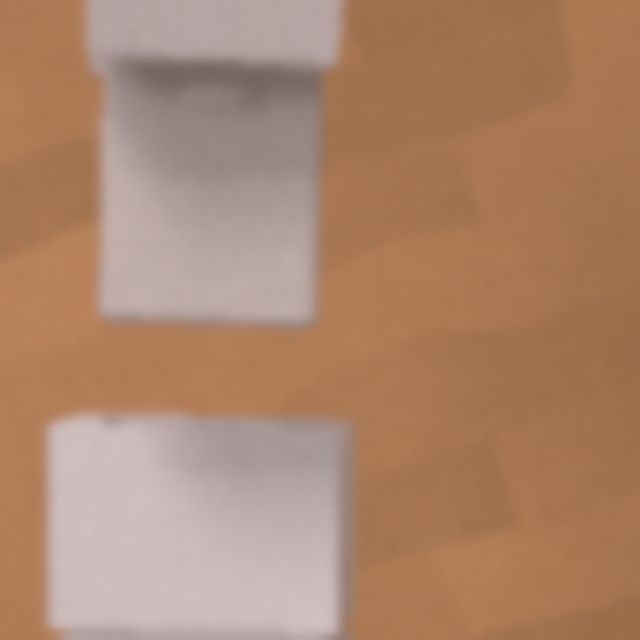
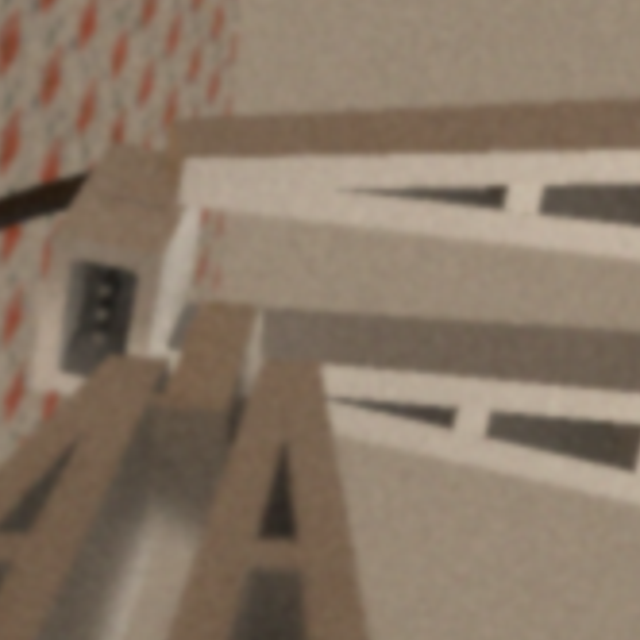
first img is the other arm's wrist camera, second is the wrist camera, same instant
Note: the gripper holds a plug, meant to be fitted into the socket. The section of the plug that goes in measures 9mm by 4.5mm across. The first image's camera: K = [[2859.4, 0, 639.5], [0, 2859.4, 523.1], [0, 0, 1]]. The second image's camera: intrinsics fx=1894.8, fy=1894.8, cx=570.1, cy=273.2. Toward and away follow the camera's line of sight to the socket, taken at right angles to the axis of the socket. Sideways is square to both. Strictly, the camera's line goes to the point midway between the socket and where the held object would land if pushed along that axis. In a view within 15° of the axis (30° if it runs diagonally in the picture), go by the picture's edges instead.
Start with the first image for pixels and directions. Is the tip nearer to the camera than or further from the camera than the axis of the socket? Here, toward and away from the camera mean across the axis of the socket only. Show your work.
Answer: The first image: tip at (209, 324), socket at (207, 422)
The second image: tip at (229, 356), socket at (96, 322)
Let g be the gap along the axis, d the offset away from the first image's camera, and s the offset to the right in the first image
s ≈ 0.0 mm
In the first image it looks 4.2 mm out along the axis: 1.0 g + 0.05 d = 4.2
In the second image it looks 9.7 mm across the axis (right is positive): -0.91 d - 0.42 s = 9.7
Solving: g = 4.7 mm, d = -10.7 mm
=> nearer

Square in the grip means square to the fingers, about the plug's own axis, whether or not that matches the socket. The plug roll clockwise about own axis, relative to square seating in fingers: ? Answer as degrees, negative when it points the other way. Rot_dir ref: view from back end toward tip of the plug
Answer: 3

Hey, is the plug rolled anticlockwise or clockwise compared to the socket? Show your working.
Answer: Across its tip, its midline runs from (101, 320) to (316, 327)
Matched to the socket, that would run from (103, 320) to (315, 327)
So it's rolled about 7° anticlockwise
=> anticlockwise

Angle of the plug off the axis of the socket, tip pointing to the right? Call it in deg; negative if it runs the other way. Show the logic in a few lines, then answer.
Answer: Tip at (209, 324)
10 mm back along its center line: (214, 85)
If it were straight, that would be at (211, 85)
The difference has a component of 3.6 px to the right
At about 24.06 px/mm, that's 3.6 / 24.06 = 0.1 mm
Its back end leans asin(0.1 / 10) = 1° that way, so its tip points to the left
=> -1

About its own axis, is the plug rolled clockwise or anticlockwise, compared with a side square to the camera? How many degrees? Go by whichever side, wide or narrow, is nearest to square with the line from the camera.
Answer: 1° clockwise
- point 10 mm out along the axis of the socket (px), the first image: (209, 204)
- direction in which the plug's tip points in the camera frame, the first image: [-0.04, 1.00, 0.09]
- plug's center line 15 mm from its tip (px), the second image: (198, 445)
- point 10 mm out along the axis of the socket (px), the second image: (68, 377)
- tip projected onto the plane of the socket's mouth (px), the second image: (238, 331)
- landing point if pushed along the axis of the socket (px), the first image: (208, 435)
